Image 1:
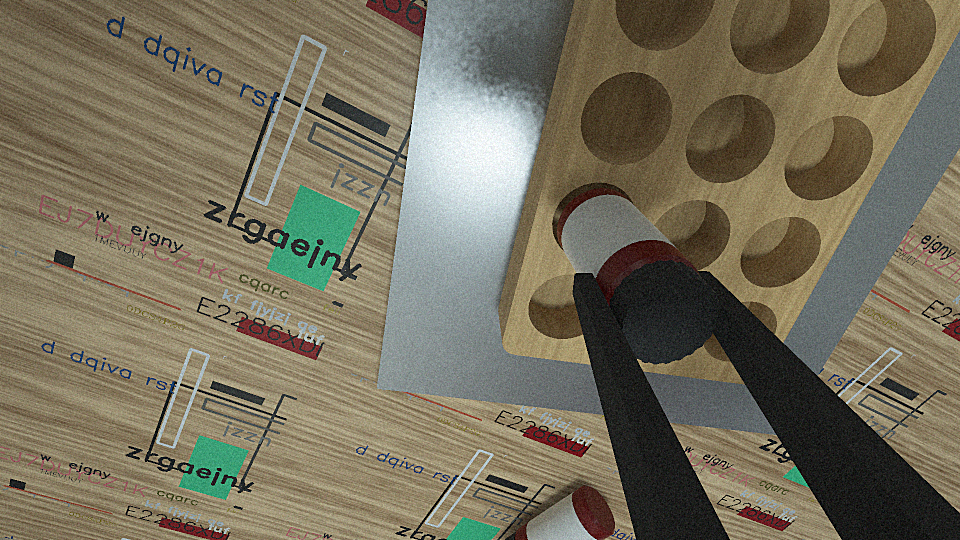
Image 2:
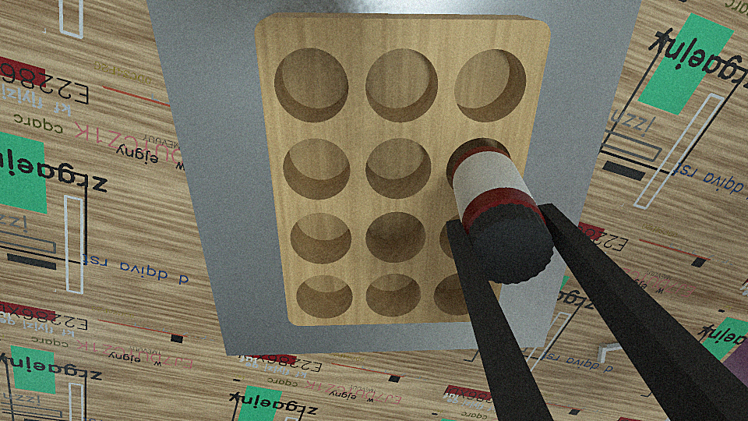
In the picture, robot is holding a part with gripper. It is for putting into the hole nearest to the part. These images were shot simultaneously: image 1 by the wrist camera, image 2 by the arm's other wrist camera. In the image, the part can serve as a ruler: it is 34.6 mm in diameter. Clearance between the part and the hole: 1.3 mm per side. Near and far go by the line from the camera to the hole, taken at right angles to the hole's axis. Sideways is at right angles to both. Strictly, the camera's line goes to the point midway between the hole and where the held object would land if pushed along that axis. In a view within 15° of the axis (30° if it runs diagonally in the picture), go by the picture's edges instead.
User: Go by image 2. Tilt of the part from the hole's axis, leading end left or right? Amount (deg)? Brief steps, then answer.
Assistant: Leading end at (482,174)
50 mm back along its center line: (499,220)
If it were straight, that would be at (511,219)
The difference has a component of 10.8 px left
At about 2.16 px/mm, that's 10.8 / 2.16 = 5.0 mm
Its back end leans asin(5.0 / 50) = 6° that way, so its leading end points right
=> 6 deg right
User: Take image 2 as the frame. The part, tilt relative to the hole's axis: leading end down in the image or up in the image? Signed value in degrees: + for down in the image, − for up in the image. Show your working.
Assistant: Leading end at (482,174)
50 mm back along its center line: (499,220)
If it were straight, that would be at (511,219)
The difference has a component of 1.1 px down in the image
At about 1.92 px/mm, that's 1.1 / 1.92 = 0.6 mm
Its back end leans asin(0.6 / 50) = 1° that way, so its leading end points up in the image
=> -1
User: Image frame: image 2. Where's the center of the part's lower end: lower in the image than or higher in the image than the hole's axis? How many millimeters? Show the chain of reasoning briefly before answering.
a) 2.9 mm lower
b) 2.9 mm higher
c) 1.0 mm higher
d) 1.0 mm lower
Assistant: Leading end at (482,174), hole at (478,169)
Gap along the axis ≈ 4.5 mm
Pushed straight in, it lands at (480,170)
Its miss has a component of 1.7 px down in the image
Scale that way ≈ 1.64 px/mm
Offset = 1.7 / 1.64 = 1.0 mm
=> d
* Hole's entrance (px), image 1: (593,222)
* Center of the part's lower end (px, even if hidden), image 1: (594,224)
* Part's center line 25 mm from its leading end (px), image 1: (614,250)
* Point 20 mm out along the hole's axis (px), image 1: (604,242)
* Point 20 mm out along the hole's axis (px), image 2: (488,184)
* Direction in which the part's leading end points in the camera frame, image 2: [0.05, -0.50, 0.86]
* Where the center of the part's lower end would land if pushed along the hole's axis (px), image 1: (592,219)
